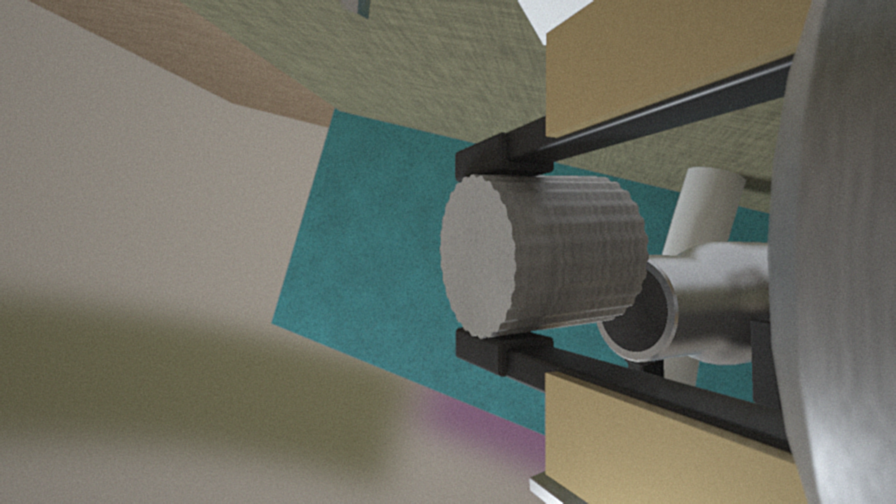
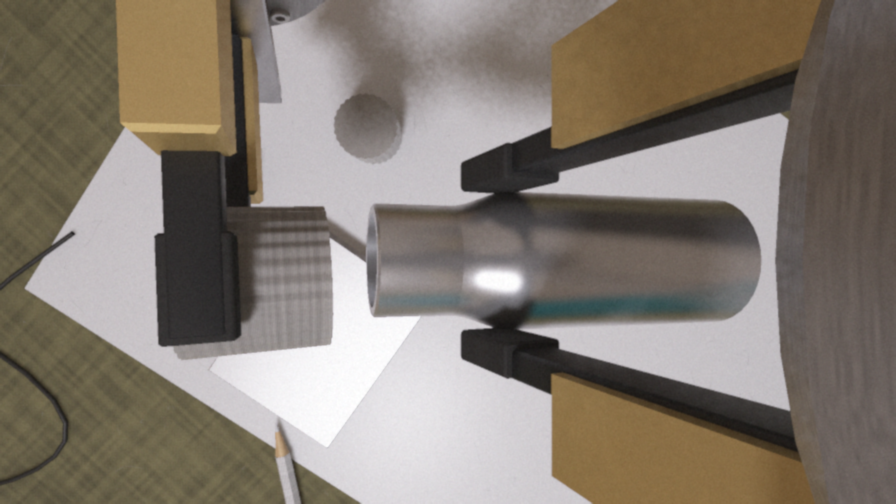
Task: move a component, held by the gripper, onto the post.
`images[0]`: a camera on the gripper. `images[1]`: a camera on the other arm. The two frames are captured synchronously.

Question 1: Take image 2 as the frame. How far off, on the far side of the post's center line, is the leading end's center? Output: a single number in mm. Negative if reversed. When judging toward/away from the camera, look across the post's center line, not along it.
12.9
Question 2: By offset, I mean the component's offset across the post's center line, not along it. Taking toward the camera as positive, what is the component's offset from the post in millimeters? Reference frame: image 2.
-12.9 mm
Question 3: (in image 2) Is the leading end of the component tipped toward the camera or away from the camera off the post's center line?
away
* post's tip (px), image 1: [630, 308]
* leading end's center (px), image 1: [592, 249]
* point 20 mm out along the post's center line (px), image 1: [560, 312]
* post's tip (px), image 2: [371, 260]
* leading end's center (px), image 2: [326, 275]
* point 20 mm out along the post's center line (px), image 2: [268, 260]
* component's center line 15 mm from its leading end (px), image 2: [255, 279]
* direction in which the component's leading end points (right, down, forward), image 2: [0.95, -0.05, 0.32]
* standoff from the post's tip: 8.8 mm
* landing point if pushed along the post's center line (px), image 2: [365, 275]
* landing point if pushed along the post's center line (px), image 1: [621, 249]
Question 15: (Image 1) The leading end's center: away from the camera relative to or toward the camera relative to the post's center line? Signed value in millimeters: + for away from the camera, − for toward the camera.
1.9
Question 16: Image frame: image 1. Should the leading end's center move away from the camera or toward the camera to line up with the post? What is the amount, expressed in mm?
toward, 1.9 mm
